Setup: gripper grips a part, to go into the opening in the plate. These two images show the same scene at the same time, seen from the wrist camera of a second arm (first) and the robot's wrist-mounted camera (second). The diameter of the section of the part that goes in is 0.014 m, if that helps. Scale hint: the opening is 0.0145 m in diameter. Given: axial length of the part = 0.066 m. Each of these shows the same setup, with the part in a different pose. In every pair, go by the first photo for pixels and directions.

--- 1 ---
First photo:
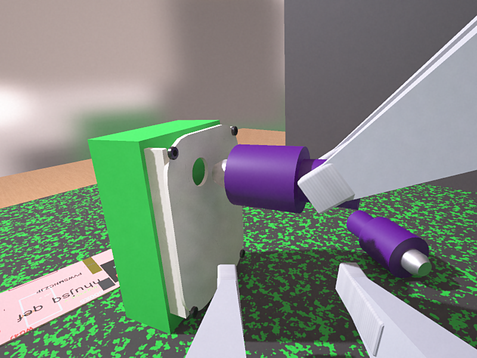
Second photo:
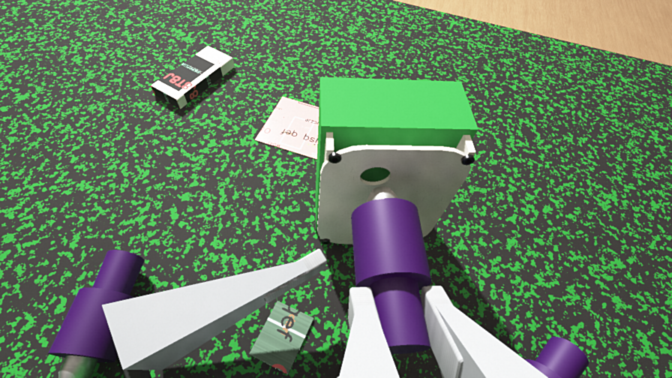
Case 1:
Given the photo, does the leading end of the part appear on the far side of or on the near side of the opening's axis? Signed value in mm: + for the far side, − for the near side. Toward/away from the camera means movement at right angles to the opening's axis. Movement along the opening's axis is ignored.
2

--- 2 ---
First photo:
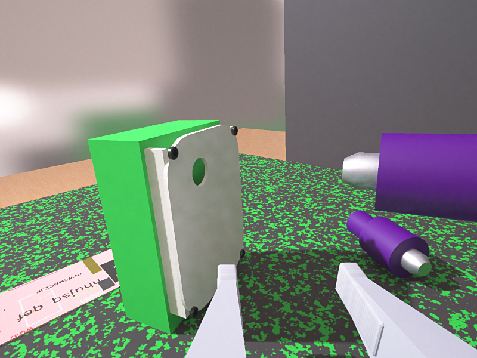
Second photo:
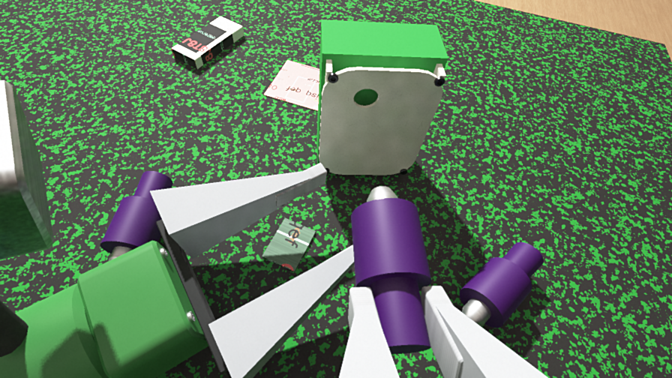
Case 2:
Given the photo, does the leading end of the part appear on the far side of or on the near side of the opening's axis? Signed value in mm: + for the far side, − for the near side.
-2

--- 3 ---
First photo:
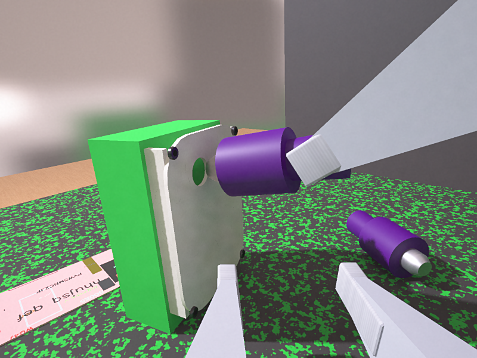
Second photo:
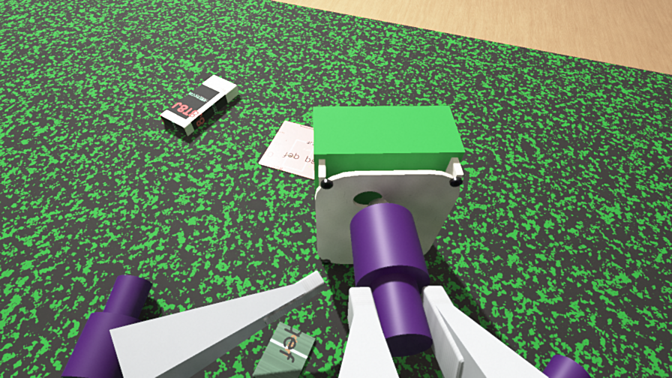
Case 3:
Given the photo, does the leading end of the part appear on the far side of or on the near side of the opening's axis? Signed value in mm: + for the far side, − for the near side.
4
